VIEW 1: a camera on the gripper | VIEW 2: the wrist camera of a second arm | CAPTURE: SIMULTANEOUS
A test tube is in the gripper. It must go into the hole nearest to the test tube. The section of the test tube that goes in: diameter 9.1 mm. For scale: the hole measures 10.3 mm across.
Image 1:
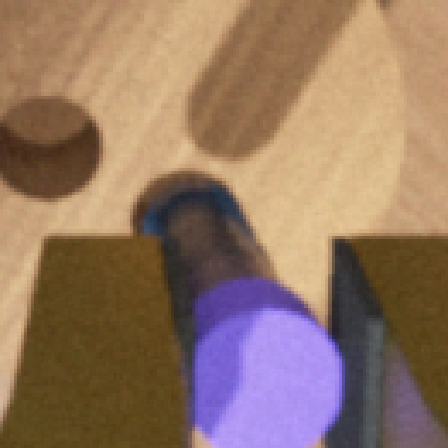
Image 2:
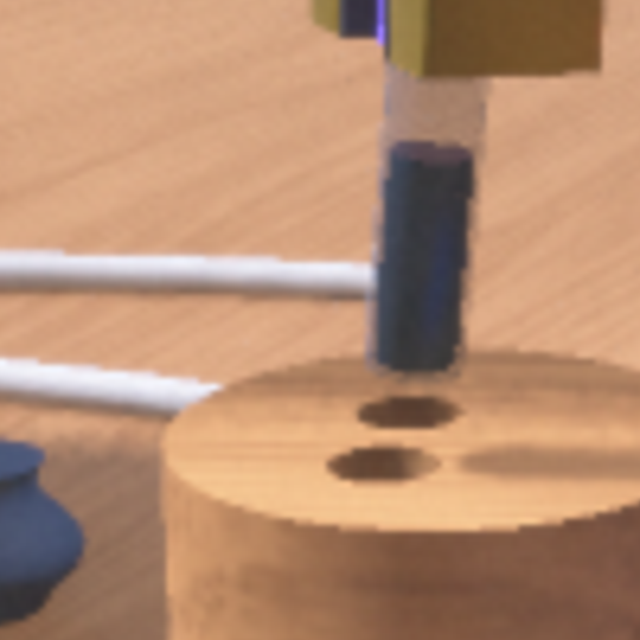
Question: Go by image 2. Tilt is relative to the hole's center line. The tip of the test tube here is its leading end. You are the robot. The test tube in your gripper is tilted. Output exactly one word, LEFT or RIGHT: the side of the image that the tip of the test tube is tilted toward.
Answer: LEFT

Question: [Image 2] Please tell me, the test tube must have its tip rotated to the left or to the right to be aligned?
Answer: To the right.

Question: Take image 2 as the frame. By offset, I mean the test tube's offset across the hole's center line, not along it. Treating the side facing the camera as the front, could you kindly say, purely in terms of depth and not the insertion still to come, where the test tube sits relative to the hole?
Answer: Behind it

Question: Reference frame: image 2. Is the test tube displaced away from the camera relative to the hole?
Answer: Yes

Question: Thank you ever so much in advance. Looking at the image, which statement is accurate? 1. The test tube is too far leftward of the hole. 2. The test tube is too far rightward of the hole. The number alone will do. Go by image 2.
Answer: 2

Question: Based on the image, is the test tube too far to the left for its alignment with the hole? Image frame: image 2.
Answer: No
